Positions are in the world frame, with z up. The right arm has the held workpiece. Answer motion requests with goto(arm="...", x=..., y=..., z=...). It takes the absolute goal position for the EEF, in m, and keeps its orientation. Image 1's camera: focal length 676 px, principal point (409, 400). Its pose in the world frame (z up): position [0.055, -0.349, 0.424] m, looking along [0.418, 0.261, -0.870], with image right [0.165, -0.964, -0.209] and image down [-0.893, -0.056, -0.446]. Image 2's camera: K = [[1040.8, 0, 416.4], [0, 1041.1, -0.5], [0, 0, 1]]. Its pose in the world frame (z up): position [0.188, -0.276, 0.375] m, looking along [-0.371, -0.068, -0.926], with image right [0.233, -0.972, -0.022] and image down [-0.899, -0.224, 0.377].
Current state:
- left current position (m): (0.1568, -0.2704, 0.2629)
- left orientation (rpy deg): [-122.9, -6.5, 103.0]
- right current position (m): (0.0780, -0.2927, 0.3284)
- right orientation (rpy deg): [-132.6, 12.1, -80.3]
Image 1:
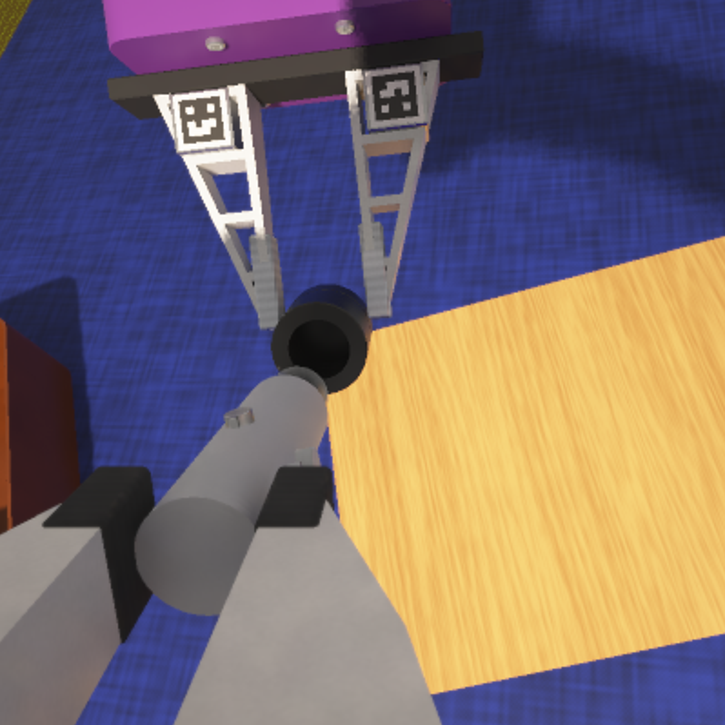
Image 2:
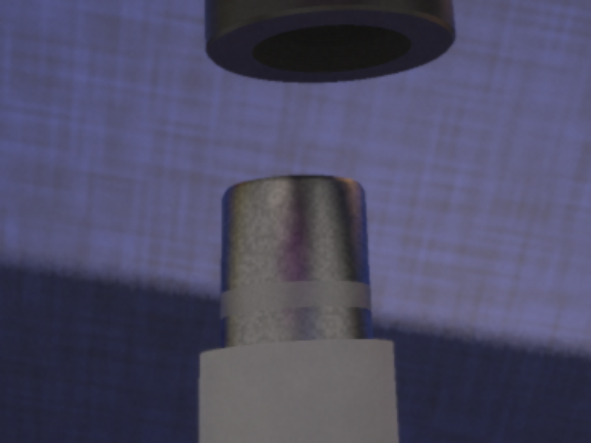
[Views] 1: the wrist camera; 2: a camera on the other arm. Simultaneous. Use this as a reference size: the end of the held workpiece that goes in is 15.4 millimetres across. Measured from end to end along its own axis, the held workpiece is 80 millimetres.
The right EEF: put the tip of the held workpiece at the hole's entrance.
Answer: goto(arm="right", x=0.0935, y=-0.2933, z=0.3247)

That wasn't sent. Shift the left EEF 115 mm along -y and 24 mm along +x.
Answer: goto(arm="left", x=0.1808, y=-0.3854, z=0.2629)
